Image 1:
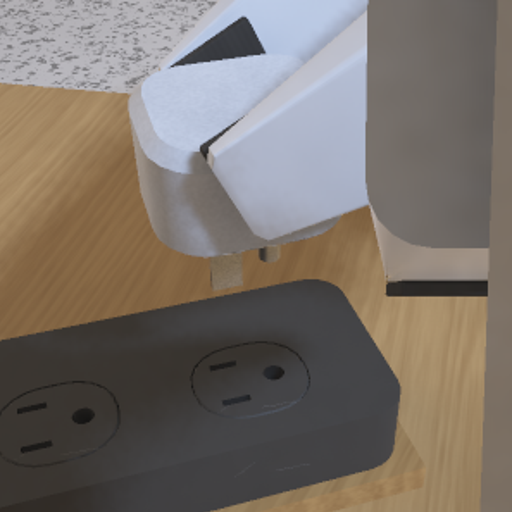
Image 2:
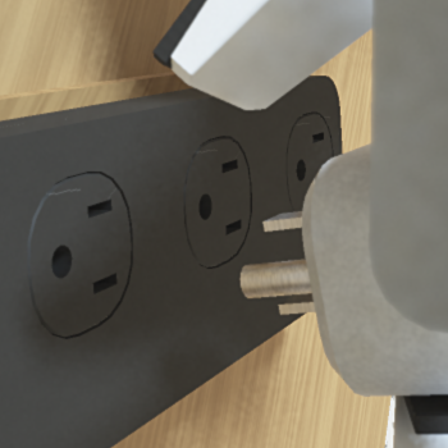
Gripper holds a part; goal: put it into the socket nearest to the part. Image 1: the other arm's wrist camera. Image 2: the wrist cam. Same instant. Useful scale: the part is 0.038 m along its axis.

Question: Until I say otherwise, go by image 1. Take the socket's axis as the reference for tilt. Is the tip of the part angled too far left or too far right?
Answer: Too far left
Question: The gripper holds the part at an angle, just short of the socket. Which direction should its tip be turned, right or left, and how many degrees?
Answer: Right, 2 degrees
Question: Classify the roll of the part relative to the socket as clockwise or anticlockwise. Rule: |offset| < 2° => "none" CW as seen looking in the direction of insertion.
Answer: none
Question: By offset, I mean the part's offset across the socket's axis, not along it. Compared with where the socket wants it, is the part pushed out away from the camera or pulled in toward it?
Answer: Pushed out
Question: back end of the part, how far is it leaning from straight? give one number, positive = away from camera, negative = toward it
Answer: -8°
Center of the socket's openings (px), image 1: (250, 378)
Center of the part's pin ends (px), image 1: (242, 261)
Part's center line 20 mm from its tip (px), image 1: (240, 183)
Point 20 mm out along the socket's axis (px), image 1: (246, 312)
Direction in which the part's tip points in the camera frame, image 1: [-0.03, 0.61, 0.79]
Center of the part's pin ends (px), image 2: (263, 271)
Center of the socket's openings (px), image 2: (84, 253)
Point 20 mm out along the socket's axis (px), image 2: (190, 259)
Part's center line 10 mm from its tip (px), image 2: (324, 265)
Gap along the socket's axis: 33 mm
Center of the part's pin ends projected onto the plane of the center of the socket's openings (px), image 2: (83, 260)
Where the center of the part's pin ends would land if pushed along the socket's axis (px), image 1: (250, 374)
